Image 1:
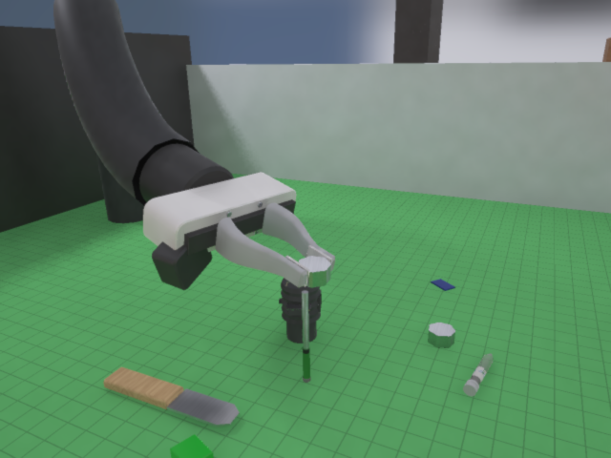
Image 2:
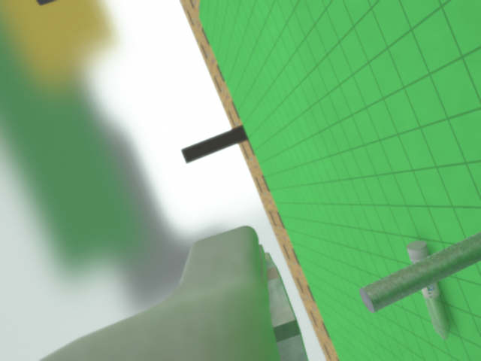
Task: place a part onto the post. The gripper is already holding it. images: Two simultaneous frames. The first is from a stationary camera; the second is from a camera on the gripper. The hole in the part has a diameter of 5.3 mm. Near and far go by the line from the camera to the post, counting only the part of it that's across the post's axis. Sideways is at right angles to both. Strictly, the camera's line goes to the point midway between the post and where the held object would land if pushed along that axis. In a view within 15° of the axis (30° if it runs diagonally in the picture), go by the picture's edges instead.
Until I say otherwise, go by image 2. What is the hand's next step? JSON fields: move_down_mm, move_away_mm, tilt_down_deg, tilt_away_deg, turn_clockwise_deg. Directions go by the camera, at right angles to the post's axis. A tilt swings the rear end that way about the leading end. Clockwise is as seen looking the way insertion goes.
{"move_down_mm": 5.2, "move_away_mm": -7.7, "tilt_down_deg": 5, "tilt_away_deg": -2, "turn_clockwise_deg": 0}
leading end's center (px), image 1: (314, 279)
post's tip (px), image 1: (305, 291)
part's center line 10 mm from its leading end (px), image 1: (314, 267)
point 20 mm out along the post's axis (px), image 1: (304, 268)
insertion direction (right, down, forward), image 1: [0.01, 0.94, 0.35]
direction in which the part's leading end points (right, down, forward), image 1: [-0.02, 0.90, 0.44]
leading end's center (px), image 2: (287, 307)
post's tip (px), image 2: (366, 300)
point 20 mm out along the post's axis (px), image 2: (273, 345)
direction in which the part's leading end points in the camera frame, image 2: [0.95, -0.31, 0.07]
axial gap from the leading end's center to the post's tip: 13.8 mm
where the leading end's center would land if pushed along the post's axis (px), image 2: (344, 281)
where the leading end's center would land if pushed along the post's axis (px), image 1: (314, 295)
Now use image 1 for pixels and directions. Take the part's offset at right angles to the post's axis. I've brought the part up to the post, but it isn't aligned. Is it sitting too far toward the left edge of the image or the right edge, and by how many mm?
The right edge, 7.1 mm
